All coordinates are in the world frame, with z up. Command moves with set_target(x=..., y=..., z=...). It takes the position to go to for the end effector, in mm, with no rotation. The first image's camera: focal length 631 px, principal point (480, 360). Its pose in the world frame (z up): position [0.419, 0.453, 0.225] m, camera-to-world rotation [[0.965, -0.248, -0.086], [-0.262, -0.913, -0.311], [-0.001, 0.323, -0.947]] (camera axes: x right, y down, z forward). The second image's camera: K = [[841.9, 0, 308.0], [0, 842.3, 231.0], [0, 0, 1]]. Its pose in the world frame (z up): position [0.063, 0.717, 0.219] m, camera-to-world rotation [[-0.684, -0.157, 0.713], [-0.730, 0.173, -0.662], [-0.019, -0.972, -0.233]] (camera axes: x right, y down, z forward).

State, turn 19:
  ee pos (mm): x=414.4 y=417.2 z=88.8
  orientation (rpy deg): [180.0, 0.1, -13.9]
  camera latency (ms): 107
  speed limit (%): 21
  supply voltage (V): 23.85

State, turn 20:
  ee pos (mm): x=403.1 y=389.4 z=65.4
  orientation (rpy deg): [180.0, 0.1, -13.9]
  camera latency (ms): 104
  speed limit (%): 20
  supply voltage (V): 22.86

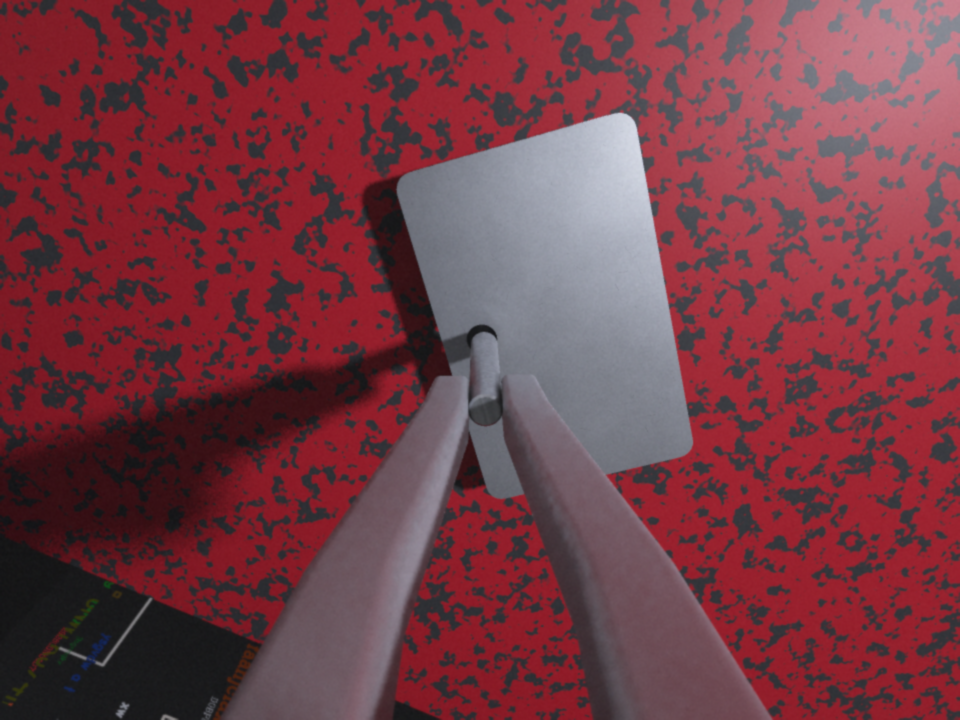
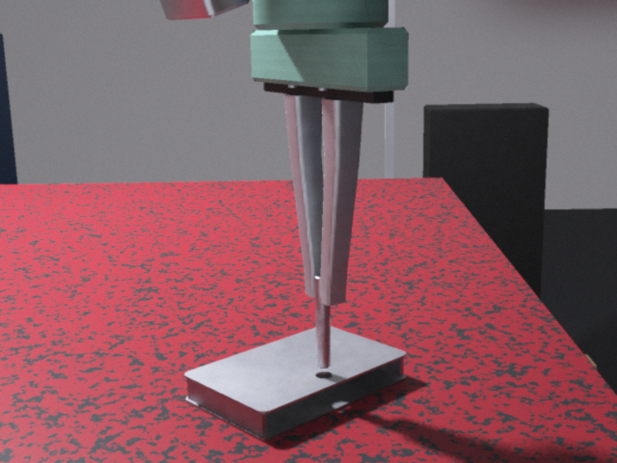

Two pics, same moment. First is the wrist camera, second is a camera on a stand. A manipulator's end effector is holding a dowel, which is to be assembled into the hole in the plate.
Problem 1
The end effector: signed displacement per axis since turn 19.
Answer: x=-11.3 y=-27.8 z=-23.4
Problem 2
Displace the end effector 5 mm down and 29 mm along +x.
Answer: set_target(x=432.1, y=389.4, z=60.4)
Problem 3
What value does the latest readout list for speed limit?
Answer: 20%
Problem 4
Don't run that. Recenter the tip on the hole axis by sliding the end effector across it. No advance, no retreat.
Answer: set_target(x=402.4, y=389.7, z=65.4)
